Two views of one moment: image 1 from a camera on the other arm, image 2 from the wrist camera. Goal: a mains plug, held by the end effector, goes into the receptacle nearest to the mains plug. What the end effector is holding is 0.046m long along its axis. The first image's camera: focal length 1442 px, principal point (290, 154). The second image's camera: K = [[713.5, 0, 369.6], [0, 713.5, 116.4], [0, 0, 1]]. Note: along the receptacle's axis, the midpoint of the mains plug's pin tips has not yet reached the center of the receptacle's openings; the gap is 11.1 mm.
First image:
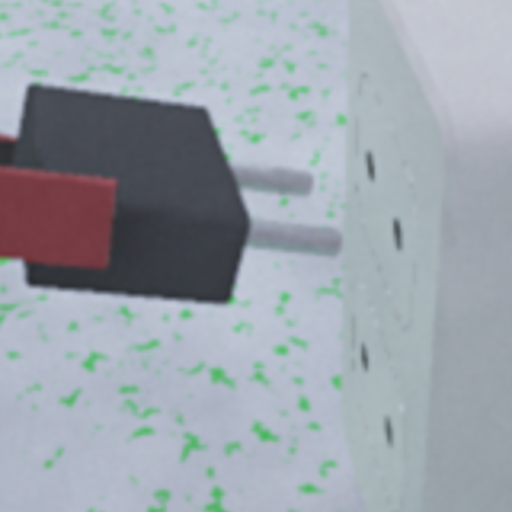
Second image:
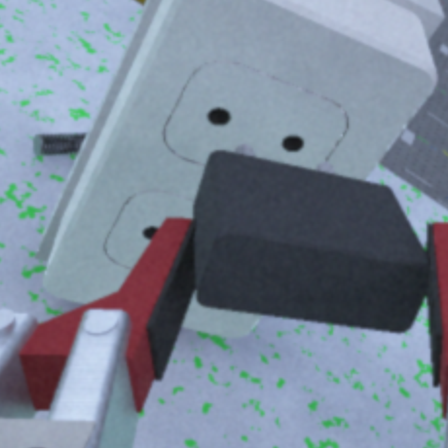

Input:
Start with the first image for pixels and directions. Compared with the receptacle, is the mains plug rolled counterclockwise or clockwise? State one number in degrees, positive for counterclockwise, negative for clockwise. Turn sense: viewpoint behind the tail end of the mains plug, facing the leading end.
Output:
7

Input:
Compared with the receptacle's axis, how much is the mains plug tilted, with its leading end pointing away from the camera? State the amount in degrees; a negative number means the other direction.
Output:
10

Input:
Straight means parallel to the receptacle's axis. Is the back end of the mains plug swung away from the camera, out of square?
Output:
No

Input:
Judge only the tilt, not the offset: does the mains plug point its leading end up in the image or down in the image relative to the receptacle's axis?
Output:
Down

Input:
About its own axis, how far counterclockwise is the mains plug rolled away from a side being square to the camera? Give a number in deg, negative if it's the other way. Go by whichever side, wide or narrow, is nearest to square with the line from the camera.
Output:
-27

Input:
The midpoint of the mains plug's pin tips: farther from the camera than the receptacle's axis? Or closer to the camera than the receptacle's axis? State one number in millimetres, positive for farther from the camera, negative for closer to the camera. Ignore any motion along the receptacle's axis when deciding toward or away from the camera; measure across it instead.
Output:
-6.3

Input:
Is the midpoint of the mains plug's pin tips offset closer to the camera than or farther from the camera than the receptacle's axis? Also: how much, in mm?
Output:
Closer, 6.3 mm

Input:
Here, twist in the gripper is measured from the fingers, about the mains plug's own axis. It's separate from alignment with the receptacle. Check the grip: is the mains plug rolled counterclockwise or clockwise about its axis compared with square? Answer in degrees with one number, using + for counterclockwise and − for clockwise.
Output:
-20

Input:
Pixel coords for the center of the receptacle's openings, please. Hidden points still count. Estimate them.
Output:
(383, 199)

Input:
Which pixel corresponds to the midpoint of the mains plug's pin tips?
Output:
(323, 212)

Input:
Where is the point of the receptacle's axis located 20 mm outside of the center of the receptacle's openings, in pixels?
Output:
(261, 213)

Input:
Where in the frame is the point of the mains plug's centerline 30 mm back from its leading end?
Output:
(135, 190)

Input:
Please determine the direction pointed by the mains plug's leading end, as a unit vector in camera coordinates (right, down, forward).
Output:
[0.95, 0.12, 0.30]

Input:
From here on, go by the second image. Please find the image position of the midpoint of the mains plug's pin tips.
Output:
(284, 160)

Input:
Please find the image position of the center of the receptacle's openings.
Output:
(256, 130)

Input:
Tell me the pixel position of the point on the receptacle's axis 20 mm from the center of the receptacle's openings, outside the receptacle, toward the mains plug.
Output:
(255, 189)

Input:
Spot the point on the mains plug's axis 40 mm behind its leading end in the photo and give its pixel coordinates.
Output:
(315, 264)

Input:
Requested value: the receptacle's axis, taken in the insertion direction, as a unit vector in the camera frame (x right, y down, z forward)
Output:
[-0.10, -0.62, 0.78]

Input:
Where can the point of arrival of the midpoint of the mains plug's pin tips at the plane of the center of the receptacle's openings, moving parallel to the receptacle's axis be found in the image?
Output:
(284, 129)

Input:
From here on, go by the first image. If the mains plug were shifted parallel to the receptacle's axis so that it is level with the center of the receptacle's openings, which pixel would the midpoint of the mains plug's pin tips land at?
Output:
(392, 204)

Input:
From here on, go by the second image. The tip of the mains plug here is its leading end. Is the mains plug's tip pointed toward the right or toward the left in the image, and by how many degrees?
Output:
Toward the left, 7°
